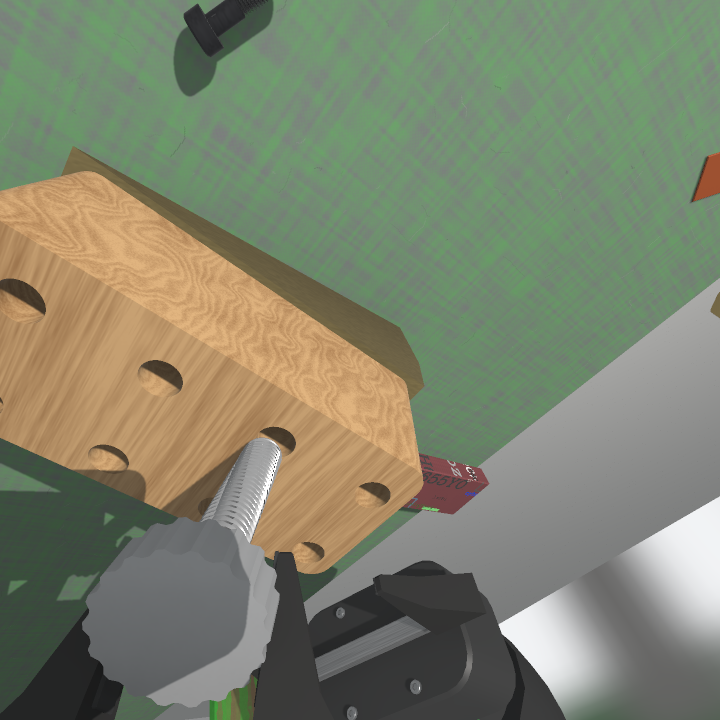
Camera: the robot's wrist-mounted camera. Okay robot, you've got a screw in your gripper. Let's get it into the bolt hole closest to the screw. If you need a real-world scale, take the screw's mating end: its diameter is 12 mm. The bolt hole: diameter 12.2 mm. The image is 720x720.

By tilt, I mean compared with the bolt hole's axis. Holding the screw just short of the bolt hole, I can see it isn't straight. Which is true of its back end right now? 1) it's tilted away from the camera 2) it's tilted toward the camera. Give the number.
2
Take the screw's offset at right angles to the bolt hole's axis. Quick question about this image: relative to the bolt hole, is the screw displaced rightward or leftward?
It's displaced leftward.
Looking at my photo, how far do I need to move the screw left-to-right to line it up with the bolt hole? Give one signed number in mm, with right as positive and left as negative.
+2.8 mm
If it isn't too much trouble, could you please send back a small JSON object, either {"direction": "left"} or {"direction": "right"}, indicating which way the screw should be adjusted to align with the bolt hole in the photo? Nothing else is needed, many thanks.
{"direction": "right"}
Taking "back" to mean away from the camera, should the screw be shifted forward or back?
forward
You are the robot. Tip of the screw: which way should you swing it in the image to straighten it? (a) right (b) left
b
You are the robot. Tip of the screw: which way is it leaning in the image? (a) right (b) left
a
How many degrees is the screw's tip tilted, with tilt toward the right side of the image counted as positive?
5°
